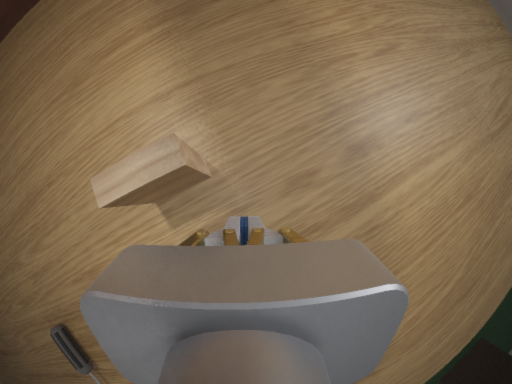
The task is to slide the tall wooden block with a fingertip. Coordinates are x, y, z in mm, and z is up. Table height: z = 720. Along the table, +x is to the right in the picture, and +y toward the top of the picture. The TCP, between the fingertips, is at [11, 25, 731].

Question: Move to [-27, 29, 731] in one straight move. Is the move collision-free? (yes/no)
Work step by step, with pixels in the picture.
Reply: Path of the gripper's tip: [244, 230] to [188, 224]
Height above the table: 11 mm to 11 mm
Nothing is in the way.
Answer: yes

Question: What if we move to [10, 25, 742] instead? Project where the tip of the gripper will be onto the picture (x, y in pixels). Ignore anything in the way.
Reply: [242, 233]
